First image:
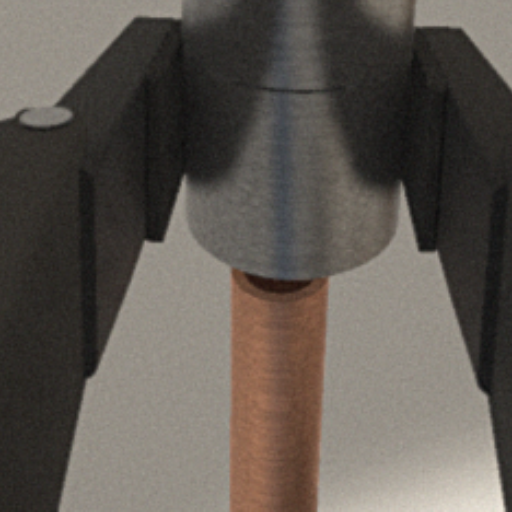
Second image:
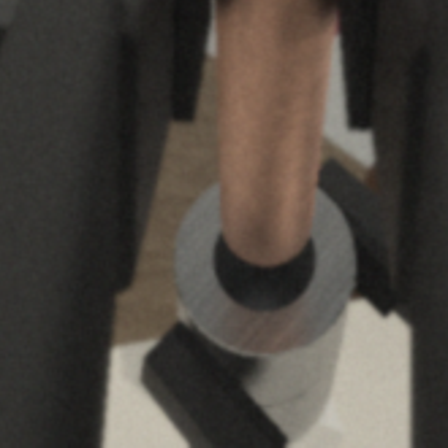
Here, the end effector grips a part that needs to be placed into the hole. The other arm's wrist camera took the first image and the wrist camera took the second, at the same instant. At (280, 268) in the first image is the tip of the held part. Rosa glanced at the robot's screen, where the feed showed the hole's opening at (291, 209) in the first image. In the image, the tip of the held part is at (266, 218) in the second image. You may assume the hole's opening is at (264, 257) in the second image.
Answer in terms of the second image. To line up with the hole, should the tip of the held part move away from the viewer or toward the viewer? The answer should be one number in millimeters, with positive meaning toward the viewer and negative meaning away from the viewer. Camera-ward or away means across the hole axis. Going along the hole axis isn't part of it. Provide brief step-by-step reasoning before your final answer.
The second image: tip at (266, 218), hole at (264, 257)
The first image: tip at (280, 268), hole at (291, 209)
Let g be the gap along the axis, d the offset away from the second image's camera, and s the offset to the right in the second image
s ≈ 0.0 mm
In the second image it looks 5.7 mm out along the axis: 0.35 g + 0.94 d = 5.7
In the first image it looks 8.4 mm out along the axis: 0.81 g - 0.38 d + 0.44 s = 8.4
Solving: g = 11.2 mm, d = 1.9 mm
Answer: 1.9
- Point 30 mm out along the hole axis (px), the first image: (286, 373)
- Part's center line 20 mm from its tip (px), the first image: (277, 373)
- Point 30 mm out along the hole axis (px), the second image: (268, 179)
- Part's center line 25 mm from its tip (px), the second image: (269, 148)
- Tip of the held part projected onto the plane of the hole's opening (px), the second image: (265, 245)
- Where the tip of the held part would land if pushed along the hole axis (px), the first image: (282, 204)
